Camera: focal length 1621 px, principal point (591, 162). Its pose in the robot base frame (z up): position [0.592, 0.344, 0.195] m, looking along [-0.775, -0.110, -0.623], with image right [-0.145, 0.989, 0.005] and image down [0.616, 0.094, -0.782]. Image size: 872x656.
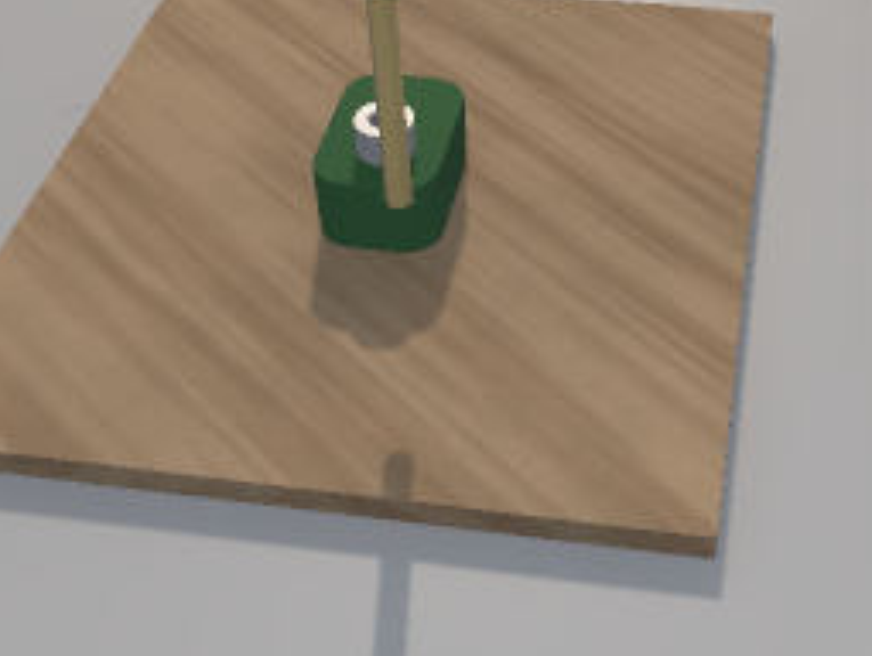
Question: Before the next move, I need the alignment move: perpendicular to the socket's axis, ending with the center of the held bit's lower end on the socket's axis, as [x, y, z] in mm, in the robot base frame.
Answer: [-24.1, -8.8, 0.0]
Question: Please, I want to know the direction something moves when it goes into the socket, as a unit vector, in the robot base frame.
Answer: [0.00, 0.00, -1.00]
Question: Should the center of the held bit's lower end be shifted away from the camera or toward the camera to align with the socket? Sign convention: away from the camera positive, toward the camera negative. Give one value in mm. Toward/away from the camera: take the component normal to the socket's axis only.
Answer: 25.7
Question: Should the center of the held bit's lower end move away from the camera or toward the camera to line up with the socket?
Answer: Away
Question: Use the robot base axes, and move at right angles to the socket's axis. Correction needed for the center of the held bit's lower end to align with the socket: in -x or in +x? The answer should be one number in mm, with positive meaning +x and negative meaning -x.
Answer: -24.1
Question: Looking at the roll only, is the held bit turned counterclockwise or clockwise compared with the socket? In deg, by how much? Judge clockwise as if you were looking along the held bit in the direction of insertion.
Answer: Unclear from this view: somewhere between 29° clockwise and 21° counterclockwise. A closer look or another angle would help.
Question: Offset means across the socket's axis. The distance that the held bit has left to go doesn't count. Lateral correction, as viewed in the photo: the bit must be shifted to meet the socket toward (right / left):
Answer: Left
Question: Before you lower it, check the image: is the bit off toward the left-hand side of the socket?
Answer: No
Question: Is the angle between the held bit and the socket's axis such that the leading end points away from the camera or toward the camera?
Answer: Toward
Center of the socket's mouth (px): (383, 118)
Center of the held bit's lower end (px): (399, 202)
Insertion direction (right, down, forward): [-0.01, 0.78, 0.62]
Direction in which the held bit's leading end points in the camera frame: [0.01, 0.83, 0.55]
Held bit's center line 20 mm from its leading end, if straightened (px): (390, 101)
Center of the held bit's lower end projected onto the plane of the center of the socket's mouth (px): (400, 212)
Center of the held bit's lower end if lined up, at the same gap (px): (382, 108)
